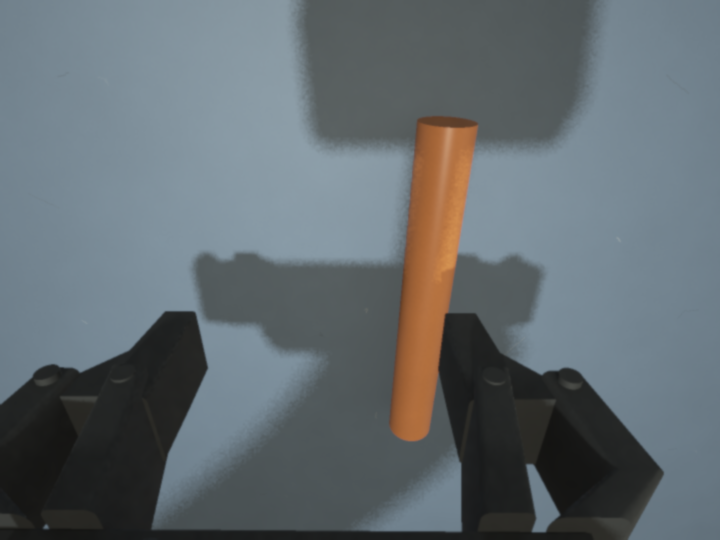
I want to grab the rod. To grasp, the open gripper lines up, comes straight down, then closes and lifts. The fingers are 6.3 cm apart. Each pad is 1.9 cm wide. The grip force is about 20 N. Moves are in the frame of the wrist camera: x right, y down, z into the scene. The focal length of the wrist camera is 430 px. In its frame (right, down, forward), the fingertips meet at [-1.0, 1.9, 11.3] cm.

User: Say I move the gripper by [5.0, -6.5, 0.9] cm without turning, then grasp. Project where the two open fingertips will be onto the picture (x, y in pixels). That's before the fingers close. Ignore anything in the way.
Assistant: [388, 105] and [610, 107]

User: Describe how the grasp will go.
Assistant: It's held firmly, and lifts cleanly.

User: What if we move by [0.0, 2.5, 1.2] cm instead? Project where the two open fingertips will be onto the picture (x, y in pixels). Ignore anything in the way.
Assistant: [217, 421] and [433, 422]

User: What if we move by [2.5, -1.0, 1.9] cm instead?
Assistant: [304, 297] and [508, 299]
